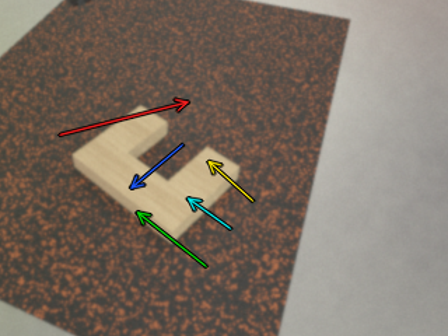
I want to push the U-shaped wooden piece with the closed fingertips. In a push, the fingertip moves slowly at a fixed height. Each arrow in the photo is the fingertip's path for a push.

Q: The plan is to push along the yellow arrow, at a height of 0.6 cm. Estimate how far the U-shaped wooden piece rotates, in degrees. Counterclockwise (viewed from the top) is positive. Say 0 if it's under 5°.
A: 18
